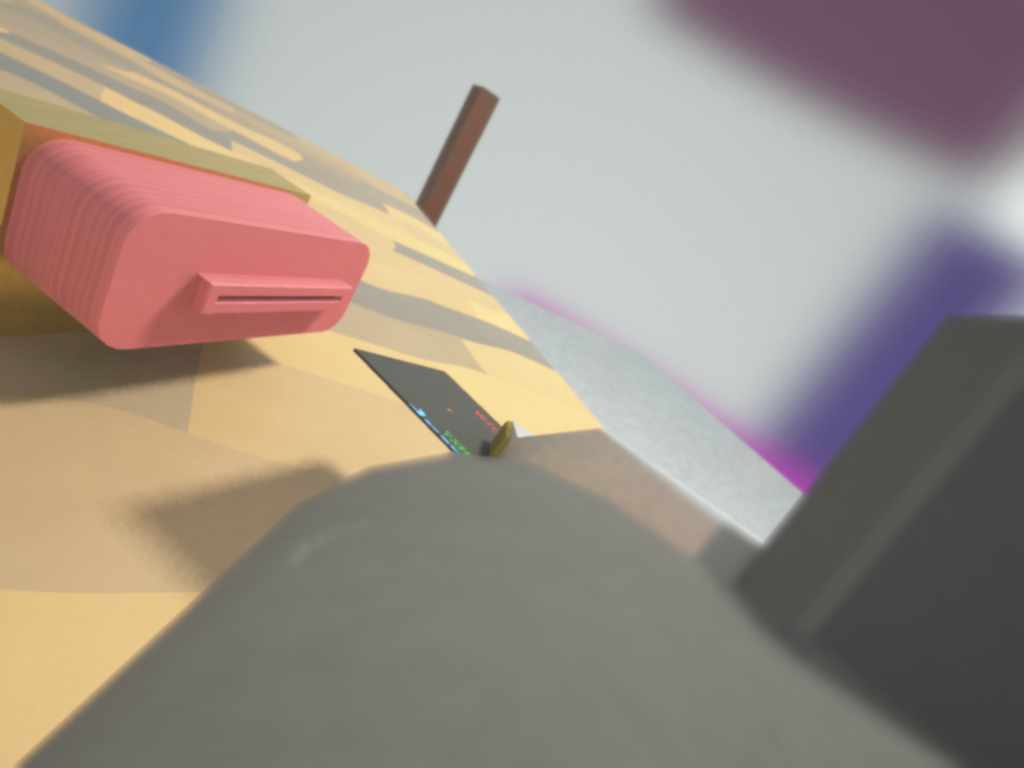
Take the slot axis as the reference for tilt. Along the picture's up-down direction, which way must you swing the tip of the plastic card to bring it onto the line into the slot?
Downward

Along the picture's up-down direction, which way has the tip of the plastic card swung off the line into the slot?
Upward

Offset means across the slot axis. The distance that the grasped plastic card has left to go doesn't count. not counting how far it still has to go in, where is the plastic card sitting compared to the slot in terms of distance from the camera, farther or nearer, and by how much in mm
nearer, 7 mm

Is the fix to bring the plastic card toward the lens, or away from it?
Away from the lens, 7 mm.

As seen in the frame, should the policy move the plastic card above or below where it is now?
Below

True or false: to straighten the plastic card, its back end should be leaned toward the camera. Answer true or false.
false

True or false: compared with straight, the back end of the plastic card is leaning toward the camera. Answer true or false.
true

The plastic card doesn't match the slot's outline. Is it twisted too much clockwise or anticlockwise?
clockwise

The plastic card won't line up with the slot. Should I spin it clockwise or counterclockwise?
Spin it 12° counterclockwise.

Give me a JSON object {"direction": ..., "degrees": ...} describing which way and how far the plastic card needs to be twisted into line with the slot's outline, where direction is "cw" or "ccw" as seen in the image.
{"direction": "ccw", "degrees": 12}
